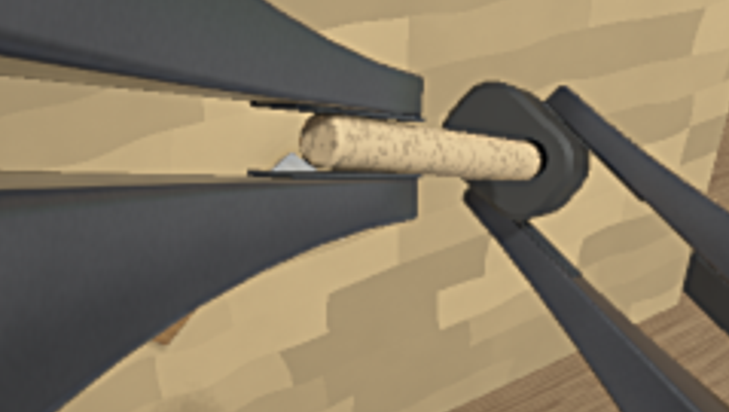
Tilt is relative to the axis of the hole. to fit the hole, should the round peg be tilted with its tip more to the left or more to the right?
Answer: left
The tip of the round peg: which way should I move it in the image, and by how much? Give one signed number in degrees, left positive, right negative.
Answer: 10°
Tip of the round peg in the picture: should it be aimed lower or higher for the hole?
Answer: higher
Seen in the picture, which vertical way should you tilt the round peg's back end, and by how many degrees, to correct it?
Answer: Down, 2°
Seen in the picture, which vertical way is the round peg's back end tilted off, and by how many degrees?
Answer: Up, 2°
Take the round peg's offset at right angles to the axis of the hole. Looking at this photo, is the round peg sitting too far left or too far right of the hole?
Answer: It's sitting too far right.
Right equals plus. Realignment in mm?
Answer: -1 mm
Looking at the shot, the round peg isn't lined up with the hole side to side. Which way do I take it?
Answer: Left
